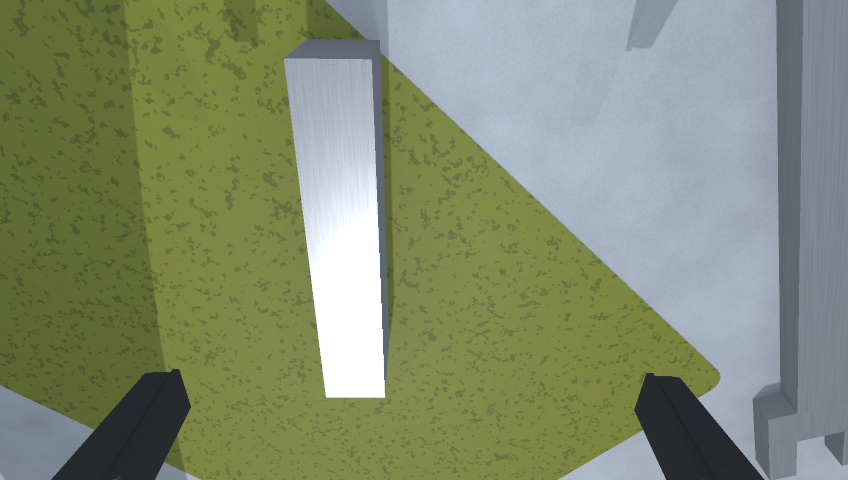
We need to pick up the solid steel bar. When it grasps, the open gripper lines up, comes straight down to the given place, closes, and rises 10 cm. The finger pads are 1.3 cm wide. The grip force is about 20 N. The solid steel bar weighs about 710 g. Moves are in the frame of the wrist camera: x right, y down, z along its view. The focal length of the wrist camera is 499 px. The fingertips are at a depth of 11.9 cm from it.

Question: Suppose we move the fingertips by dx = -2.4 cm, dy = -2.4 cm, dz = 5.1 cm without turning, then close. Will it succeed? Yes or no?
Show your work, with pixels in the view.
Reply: Open fingertips: (187, 271) and (506, 274)
Their height above the table: 2.8 cm
Way in: clear.
The fingers overlap it by 0.4 cm from their tips.
Width at the pads: 2.2 cm
Once gripped, the pads press on it head-on.
Weight: about 710 g
Center of mass: (350, 237), 0.7 cm horizontally from the middle of where it's gripped
The pads can hold that.
Answer: Yes
